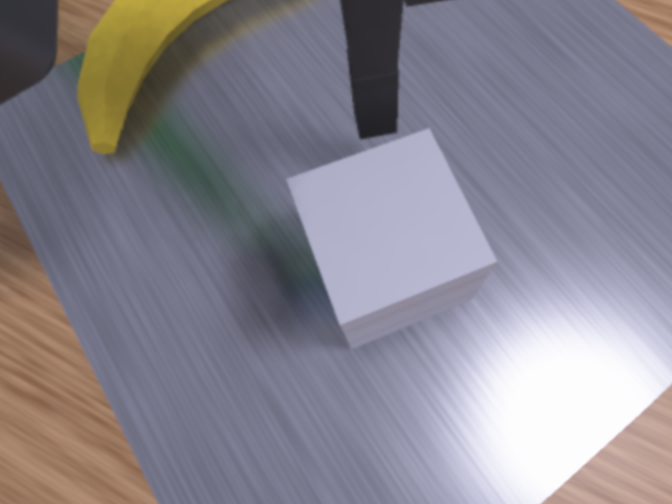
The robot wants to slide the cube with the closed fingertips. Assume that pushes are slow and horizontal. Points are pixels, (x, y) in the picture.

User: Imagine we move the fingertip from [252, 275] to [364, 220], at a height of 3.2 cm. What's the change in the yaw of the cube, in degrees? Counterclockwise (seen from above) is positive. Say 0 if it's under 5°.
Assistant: -22

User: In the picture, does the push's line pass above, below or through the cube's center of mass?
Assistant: Above it

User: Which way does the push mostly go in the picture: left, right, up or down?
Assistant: right
